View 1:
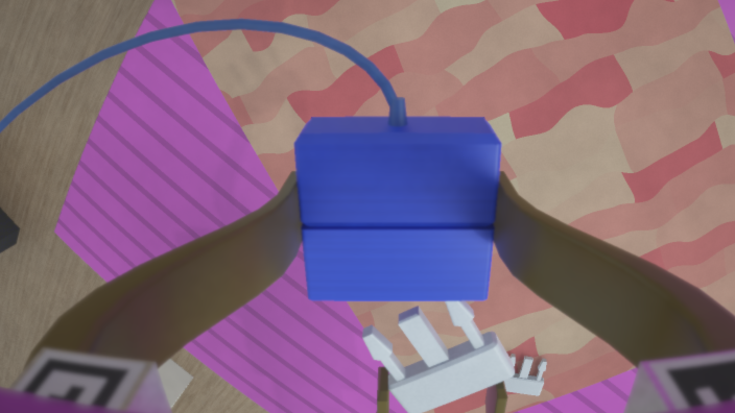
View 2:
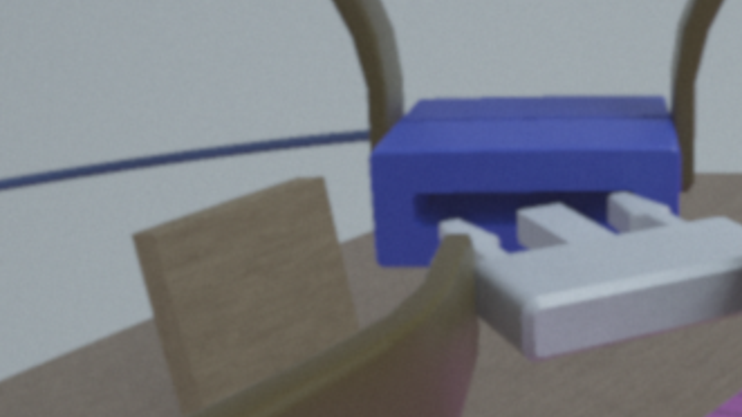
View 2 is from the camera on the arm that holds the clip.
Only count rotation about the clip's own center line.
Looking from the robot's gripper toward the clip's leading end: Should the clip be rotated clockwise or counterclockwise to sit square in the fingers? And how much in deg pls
0°
